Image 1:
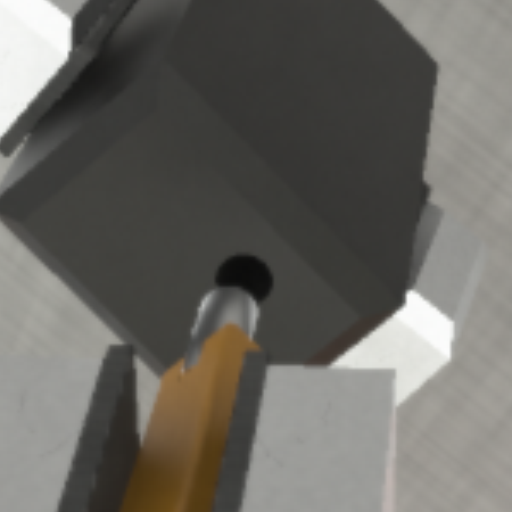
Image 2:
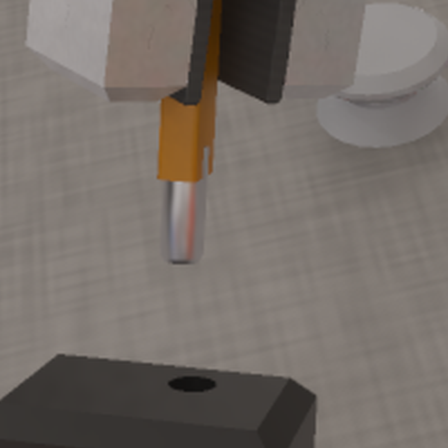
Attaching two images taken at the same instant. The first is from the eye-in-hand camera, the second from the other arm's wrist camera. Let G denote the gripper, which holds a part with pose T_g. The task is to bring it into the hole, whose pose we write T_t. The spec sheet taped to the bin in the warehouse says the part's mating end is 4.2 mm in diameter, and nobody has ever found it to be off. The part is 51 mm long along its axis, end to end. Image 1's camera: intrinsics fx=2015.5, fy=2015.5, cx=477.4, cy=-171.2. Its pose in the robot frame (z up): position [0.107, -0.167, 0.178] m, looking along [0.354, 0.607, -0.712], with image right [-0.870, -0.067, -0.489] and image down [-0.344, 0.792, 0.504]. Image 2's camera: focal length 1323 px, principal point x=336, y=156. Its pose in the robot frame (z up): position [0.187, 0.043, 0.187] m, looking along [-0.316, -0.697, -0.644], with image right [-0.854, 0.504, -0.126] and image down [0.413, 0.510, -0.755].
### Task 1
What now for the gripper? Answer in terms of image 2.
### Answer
Shift the part 1.5 mm to the right and 3.6 mm nearer to the camera. Then guide it straight in.
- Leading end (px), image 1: x=230, y=307
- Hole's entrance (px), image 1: x=244, y=280
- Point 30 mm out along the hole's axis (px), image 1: x=177, y=502
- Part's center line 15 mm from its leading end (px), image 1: x=198, y=421
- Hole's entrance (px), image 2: x=192, y=384
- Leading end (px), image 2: x=181, y=260
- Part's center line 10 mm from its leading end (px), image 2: x=186, y=157
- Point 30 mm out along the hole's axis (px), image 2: x=203, y=68
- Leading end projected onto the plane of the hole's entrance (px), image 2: x=177, y=371
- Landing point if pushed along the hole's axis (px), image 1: x=251, y=237

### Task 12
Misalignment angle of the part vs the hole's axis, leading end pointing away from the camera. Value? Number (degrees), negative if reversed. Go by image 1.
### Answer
0
